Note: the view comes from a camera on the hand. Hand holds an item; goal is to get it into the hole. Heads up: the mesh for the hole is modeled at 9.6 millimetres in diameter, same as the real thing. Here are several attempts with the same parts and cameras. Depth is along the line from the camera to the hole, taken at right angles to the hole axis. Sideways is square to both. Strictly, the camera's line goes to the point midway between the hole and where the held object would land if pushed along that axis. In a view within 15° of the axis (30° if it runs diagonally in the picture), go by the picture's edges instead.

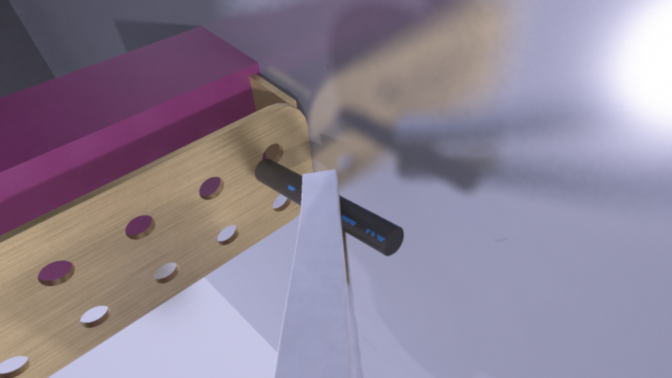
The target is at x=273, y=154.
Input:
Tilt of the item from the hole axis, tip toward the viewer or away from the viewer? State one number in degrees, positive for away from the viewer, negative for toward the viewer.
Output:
7

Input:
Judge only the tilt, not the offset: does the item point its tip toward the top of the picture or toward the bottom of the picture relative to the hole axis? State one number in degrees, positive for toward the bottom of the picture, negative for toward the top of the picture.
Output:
8

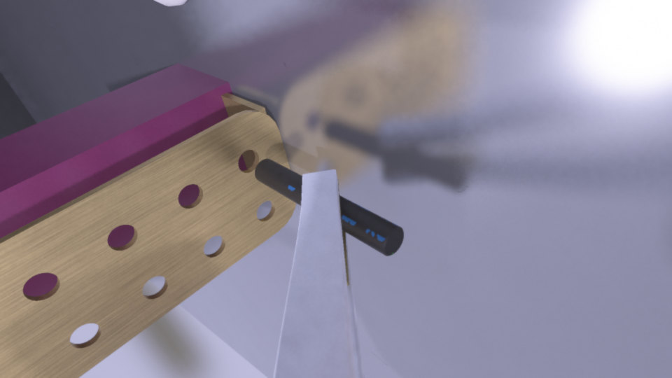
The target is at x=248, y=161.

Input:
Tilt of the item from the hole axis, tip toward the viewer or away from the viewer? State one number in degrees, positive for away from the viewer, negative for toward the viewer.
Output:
0

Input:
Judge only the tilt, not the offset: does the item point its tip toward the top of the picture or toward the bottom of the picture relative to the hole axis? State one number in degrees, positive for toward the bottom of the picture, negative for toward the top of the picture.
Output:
0

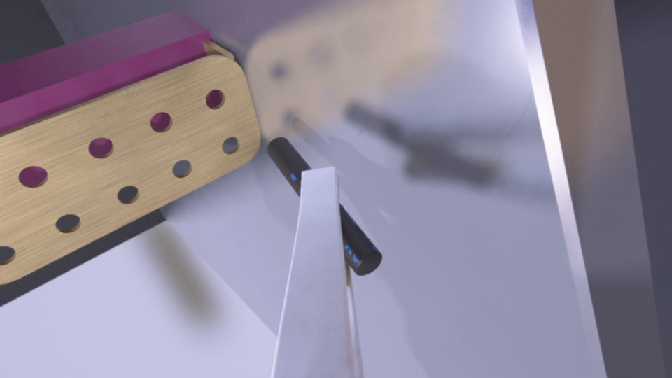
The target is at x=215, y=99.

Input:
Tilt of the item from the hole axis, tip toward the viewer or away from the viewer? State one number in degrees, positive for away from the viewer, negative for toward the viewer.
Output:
0

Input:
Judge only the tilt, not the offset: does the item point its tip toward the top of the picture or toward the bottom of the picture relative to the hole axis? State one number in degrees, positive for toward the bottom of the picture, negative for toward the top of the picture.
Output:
-9

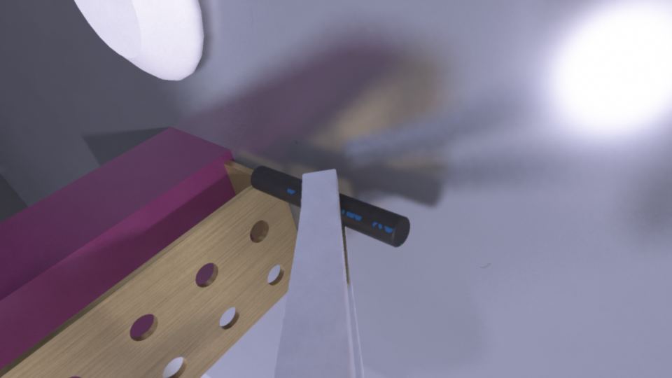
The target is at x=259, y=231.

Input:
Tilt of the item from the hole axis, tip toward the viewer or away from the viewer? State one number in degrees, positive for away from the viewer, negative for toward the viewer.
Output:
2

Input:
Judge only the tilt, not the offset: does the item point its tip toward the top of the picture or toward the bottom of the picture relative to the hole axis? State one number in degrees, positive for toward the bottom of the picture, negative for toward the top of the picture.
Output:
1

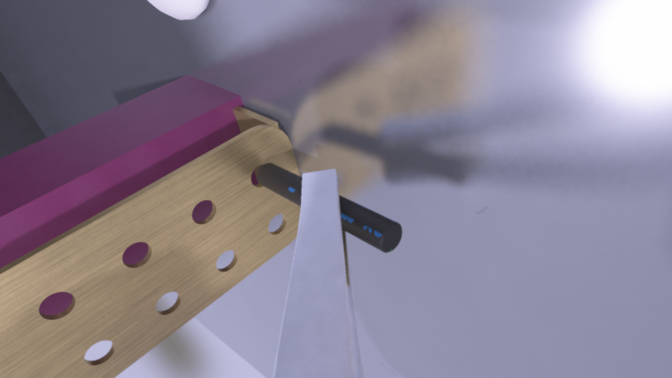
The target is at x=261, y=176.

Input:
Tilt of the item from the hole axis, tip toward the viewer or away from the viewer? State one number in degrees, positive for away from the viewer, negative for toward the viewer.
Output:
4

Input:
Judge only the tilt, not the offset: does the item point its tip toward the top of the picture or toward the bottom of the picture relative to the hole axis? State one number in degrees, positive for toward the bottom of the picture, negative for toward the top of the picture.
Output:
1

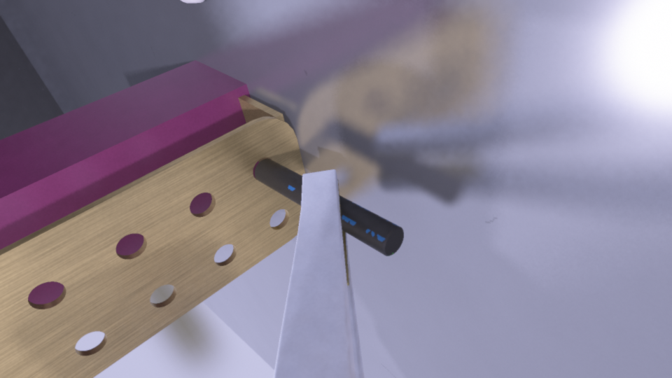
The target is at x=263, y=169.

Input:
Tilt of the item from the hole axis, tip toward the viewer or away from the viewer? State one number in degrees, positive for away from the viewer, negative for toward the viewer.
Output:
-1

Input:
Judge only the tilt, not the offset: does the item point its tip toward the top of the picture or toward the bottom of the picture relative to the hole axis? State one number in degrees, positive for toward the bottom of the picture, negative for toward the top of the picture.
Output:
3

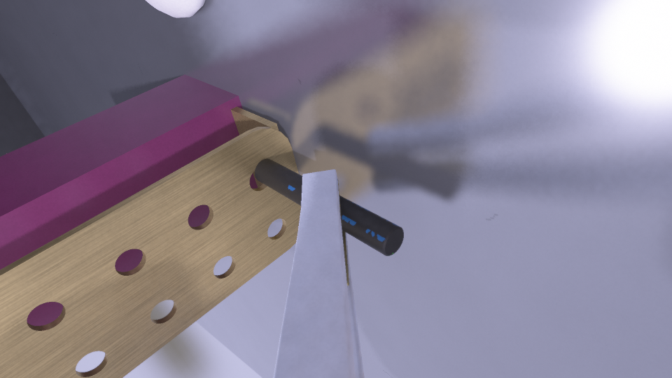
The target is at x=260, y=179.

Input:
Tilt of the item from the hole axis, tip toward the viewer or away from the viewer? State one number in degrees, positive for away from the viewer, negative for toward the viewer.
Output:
0

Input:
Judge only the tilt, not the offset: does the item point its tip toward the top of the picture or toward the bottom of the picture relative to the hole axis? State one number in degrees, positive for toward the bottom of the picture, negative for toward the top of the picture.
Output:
0

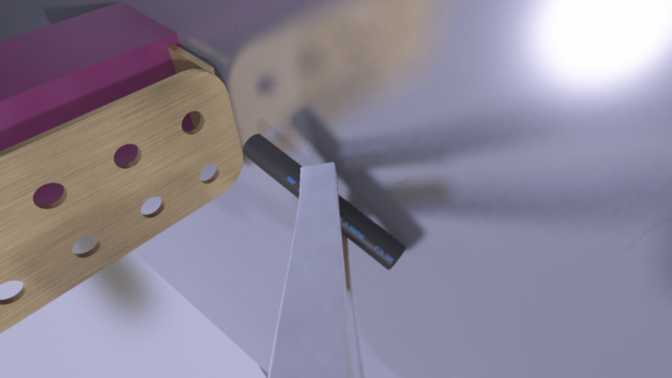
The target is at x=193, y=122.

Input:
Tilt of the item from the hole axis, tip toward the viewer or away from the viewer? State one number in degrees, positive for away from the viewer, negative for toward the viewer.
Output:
-16

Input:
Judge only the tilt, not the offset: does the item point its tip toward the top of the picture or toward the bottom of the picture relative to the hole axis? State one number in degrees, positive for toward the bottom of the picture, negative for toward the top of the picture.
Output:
-2
